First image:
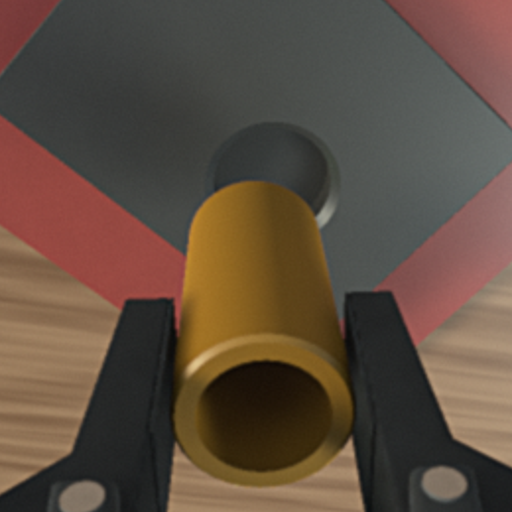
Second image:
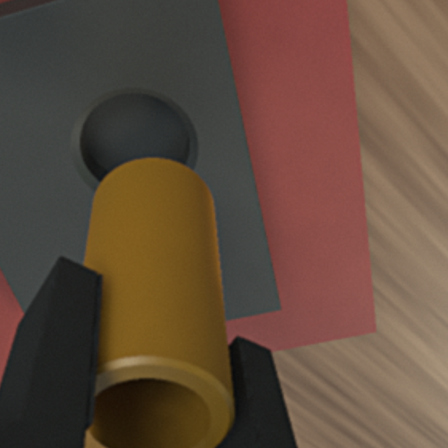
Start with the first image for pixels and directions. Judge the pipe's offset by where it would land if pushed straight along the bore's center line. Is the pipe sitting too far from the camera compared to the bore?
Yes

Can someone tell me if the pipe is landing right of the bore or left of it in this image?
It's landing left of it.
